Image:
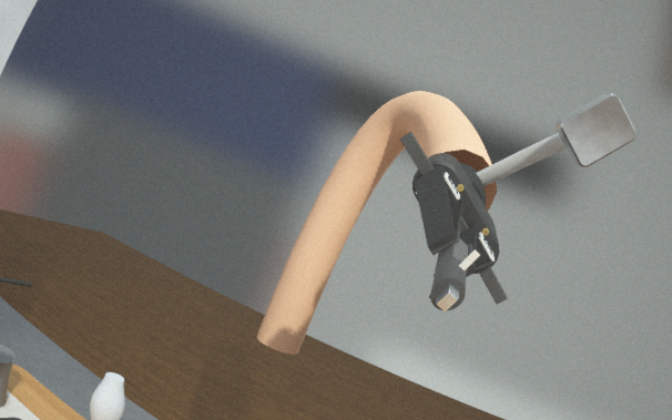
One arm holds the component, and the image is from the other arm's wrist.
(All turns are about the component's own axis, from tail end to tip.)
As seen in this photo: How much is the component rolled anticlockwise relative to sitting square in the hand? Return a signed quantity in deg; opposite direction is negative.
+17

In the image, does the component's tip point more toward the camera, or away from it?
Toward

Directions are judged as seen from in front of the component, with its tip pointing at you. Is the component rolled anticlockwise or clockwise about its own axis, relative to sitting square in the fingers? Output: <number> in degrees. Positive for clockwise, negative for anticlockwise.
-17

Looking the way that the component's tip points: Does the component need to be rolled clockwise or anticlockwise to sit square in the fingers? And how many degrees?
17° anticlockwise
